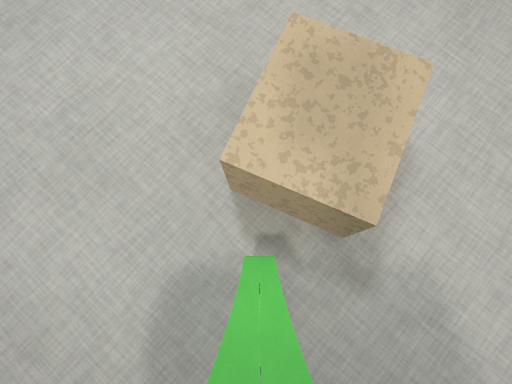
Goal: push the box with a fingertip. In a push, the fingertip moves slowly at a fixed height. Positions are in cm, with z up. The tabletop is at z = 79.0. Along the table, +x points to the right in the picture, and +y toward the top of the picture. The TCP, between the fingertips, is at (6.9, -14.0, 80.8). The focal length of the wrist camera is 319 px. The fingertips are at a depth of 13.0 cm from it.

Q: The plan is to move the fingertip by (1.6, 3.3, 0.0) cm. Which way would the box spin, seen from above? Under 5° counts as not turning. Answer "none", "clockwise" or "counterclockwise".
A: none

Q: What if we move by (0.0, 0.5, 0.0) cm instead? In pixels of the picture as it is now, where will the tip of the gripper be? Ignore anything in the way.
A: (259, 250)
